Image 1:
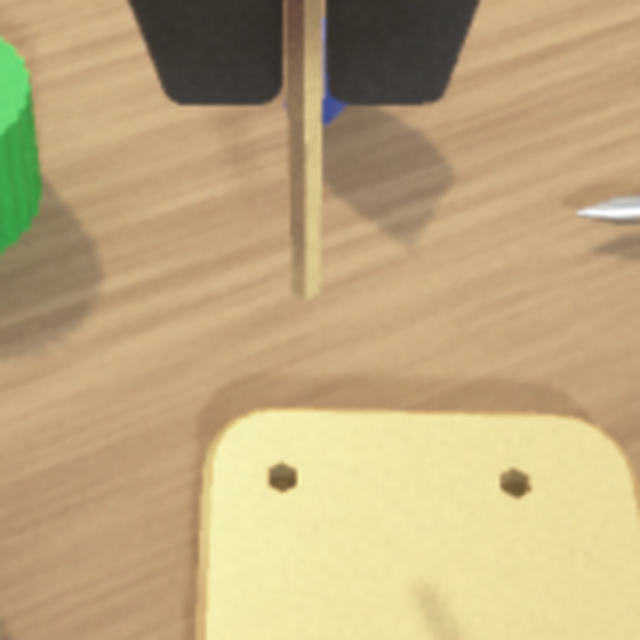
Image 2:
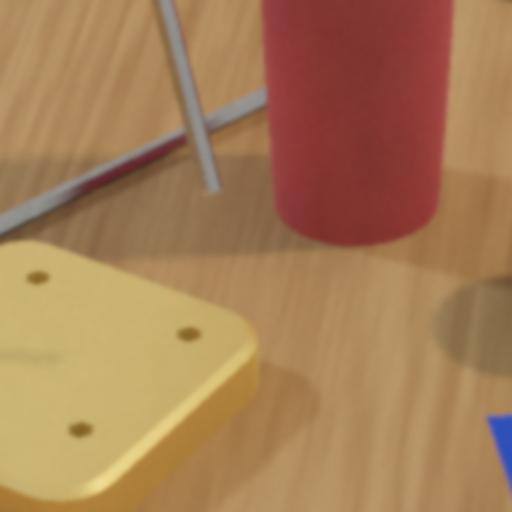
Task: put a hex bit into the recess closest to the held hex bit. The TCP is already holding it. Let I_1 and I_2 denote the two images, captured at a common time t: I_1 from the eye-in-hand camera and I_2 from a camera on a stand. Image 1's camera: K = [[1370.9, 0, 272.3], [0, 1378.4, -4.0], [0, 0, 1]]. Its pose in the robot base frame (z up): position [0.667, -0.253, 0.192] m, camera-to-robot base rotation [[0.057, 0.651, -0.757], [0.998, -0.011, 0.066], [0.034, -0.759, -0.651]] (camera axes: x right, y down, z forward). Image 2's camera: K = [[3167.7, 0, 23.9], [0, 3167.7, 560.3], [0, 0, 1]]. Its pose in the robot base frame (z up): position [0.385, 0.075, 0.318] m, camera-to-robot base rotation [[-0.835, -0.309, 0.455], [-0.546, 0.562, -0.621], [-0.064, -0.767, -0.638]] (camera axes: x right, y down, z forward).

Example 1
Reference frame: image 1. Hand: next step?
Tilt the hex bit's tail end 17° further from the camera, pivoting on its leading end. Move the hex bit 1.0 mm to the left and 5.9 mm nearer to the camera. Then guide it straight in.
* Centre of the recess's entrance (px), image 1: (282, 477)
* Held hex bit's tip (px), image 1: (306, 286)
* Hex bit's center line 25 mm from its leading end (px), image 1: (305, 185)
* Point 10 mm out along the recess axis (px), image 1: (285, 428)
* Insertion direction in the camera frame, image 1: [-0.03, 0.76, 0.65]
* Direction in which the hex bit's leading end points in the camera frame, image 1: [0.02, 0.54, 0.84]
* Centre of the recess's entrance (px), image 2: (188, 334)
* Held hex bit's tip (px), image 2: (211, 191)
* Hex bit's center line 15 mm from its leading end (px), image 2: (185, 90)
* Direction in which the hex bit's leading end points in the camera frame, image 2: [0.26, 0.86, 0.43]
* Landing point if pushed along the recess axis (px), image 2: (216, 351)
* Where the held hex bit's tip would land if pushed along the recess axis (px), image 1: (294, 432)
